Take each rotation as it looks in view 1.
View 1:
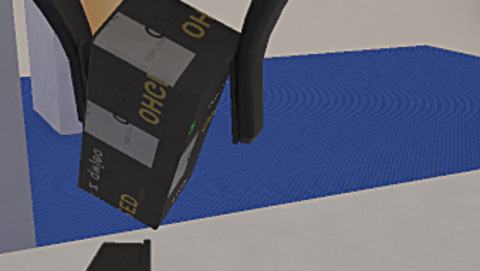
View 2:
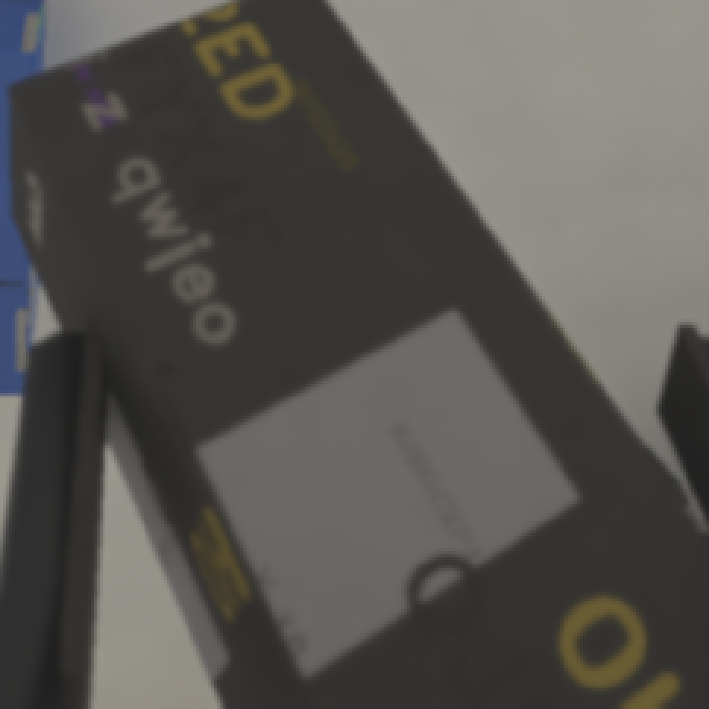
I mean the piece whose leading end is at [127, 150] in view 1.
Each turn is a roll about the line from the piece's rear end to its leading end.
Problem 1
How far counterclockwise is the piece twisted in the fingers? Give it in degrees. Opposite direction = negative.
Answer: -27
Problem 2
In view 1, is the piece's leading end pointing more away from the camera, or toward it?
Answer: Toward
